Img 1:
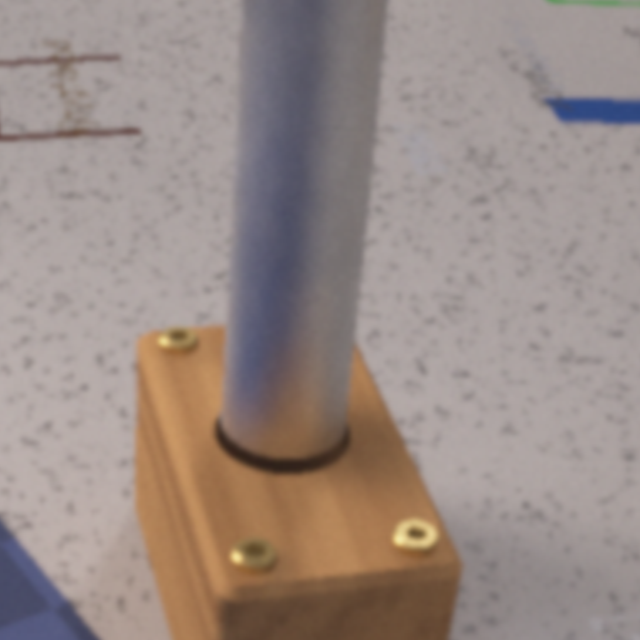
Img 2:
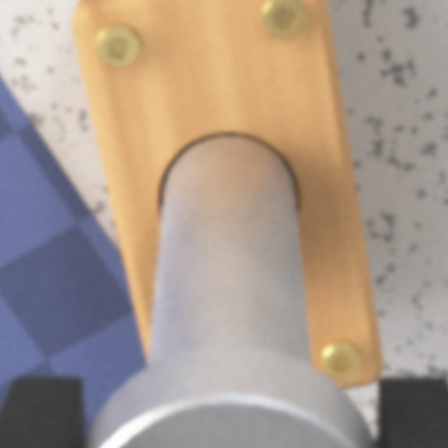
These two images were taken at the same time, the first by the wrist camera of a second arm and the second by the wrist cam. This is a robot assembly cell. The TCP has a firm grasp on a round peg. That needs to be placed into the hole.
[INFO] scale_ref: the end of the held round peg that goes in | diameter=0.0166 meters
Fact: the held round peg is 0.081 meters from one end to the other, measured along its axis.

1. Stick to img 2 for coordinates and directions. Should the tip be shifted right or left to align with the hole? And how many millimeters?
0.1 mm left
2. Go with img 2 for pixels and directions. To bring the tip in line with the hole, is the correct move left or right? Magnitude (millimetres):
0.1 mm left
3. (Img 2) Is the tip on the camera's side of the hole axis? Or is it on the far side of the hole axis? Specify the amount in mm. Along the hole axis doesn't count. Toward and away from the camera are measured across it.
0.8 mm to the camera's side
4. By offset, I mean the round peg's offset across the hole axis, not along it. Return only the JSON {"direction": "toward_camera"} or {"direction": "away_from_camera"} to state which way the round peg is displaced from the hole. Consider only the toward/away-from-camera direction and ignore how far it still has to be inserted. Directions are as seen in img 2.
{"direction": "toward_camera"}
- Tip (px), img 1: (283, 420)
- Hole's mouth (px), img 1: (282, 432)
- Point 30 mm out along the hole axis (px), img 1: (297, 237)
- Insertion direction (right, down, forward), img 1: [0.00, 0.71, 0.71]
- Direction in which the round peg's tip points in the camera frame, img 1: [0.00, 0.71, 0.71]
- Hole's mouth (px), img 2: (228, 200)
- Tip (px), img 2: (229, 198)
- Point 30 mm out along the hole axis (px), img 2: (228, 293)
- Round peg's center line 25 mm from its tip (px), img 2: (229, 274)
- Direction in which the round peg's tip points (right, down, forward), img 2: [0.00, -0.43, 0.90]
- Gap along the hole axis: 1.4 mm
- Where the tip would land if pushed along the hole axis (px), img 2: (229, 194)
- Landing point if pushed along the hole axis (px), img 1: (282, 428)
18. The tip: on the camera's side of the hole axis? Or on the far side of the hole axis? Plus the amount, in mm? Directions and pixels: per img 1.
0.8 mm to the far side
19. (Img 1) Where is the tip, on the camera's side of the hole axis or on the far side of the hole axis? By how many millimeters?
0.8 mm to the far side
